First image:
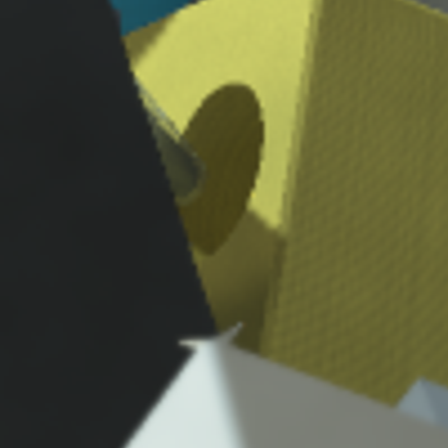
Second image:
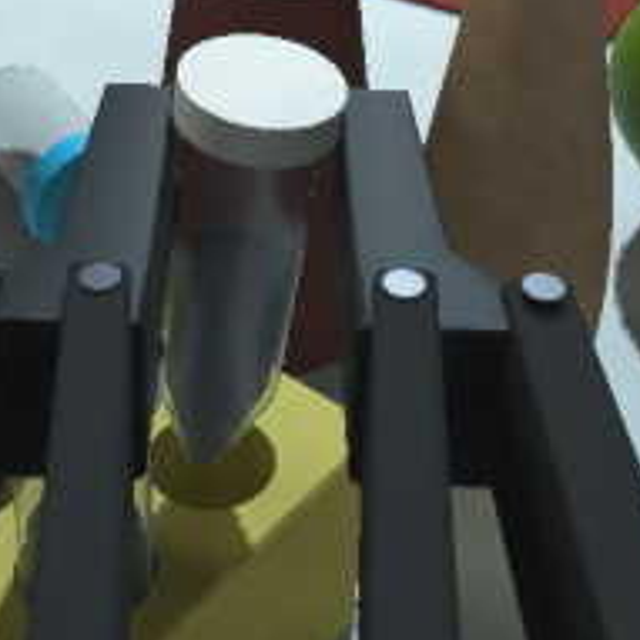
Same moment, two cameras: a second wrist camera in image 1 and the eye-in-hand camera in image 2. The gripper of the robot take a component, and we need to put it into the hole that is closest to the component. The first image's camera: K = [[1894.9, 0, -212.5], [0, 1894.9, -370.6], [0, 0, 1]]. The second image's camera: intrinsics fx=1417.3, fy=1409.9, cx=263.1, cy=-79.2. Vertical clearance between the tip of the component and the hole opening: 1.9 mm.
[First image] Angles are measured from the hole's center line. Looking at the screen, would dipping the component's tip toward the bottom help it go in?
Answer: No
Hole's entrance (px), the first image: (212, 170)
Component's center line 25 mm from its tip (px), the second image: (221, 335)
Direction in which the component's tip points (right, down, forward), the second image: [-0.13, 0.89, 0.43]
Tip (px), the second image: (202, 457)
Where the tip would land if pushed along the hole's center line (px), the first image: (208, 188)
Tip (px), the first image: (193, 182)
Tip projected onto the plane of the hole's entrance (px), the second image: (202, 466)
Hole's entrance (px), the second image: (211, 459)
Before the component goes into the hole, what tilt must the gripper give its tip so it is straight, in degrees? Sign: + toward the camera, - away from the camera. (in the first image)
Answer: +5°
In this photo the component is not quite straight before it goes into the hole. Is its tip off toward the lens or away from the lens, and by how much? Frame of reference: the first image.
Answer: Away from the lens, 5°
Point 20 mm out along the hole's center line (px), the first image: (53, 107)
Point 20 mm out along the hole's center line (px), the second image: (212, 359)
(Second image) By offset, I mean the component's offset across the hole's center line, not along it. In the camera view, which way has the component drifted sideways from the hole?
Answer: To the left
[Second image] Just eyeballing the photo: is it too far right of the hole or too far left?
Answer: It's too far left.
